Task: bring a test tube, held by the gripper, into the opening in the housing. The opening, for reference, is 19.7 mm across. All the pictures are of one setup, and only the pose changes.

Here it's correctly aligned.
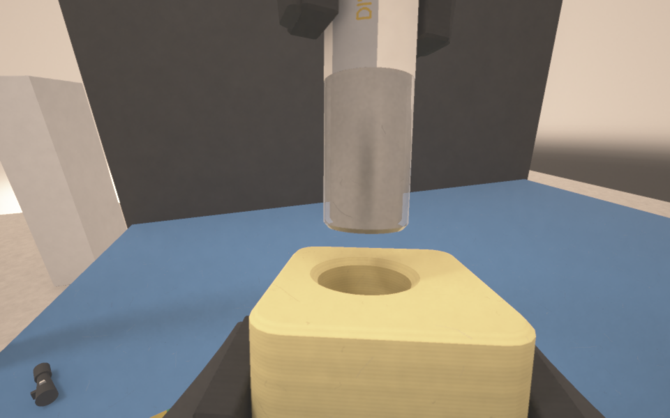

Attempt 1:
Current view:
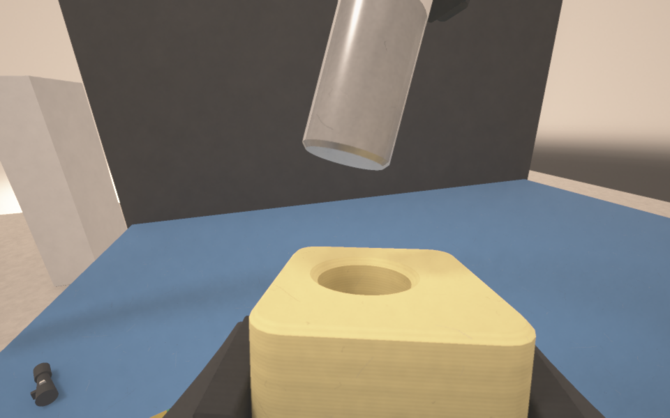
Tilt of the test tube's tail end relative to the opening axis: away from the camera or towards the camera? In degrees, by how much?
away, 7 degrees
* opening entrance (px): (364, 272)

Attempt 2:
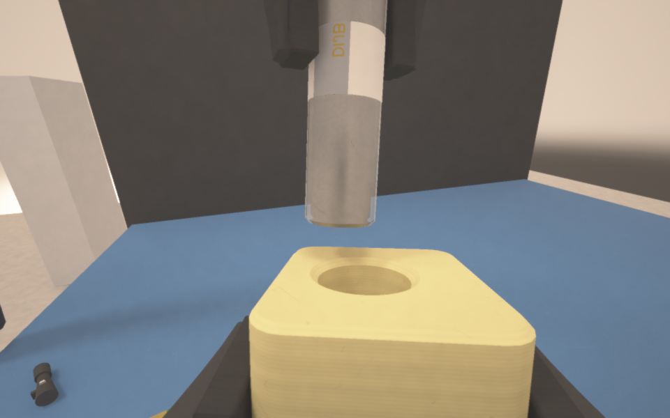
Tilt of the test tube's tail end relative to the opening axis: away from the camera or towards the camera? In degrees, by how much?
away, 1 degree
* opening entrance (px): (364, 272)

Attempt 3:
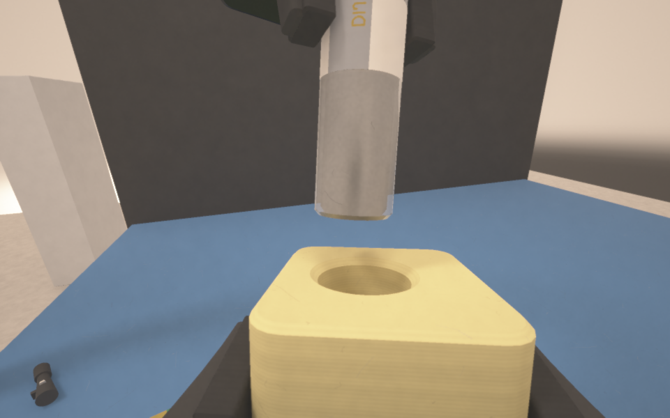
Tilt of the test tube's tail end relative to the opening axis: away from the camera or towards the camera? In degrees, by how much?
away, 1 degree
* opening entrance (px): (364, 272)

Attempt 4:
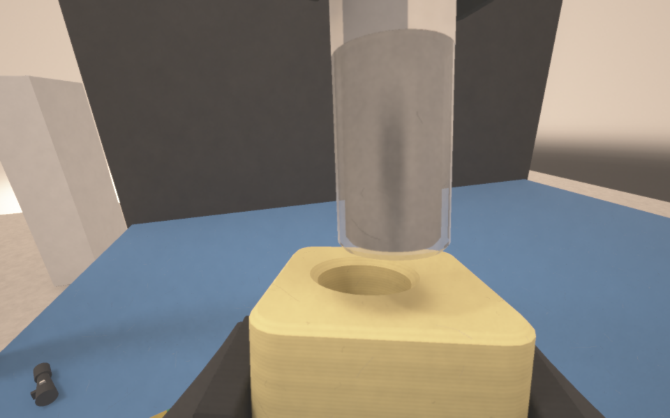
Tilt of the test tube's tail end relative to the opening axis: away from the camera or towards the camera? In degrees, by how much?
towards, 1 degree
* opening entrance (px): (364, 272)

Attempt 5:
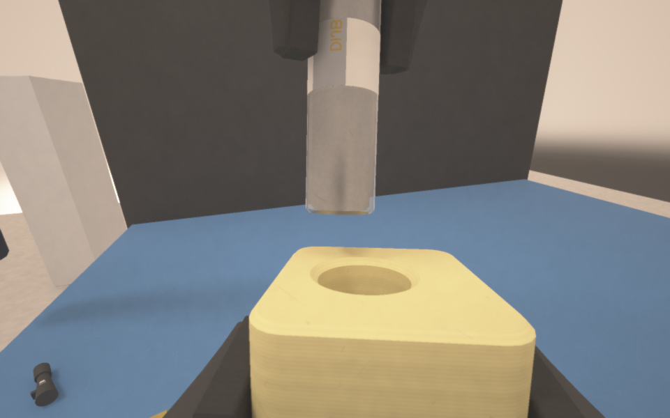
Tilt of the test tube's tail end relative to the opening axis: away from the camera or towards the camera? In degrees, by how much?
away, 4 degrees
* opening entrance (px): (364, 272)

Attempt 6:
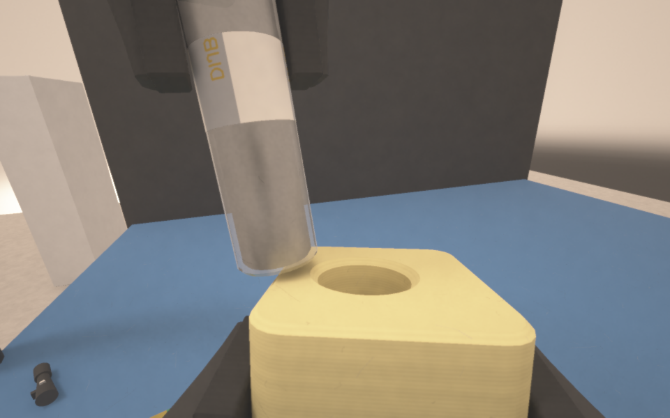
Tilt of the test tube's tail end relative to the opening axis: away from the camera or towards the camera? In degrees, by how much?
towards, 3 degrees
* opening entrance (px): (364, 272)

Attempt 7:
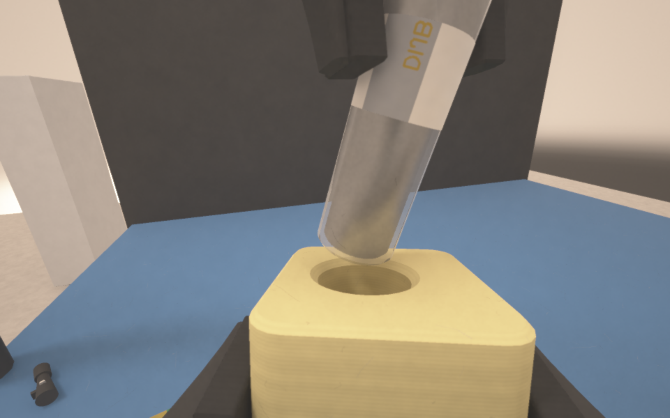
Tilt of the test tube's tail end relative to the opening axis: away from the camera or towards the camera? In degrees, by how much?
towards, 14 degrees
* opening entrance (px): (364, 272)
